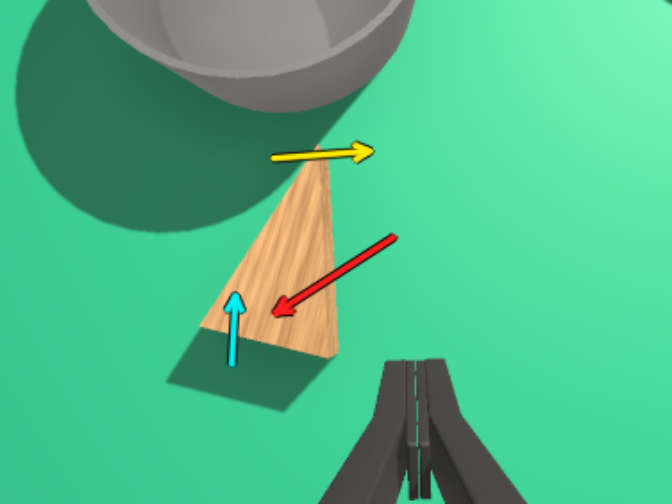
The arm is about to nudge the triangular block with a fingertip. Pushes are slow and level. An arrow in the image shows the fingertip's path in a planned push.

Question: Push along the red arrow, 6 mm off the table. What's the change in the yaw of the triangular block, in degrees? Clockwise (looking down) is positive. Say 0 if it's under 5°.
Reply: 28
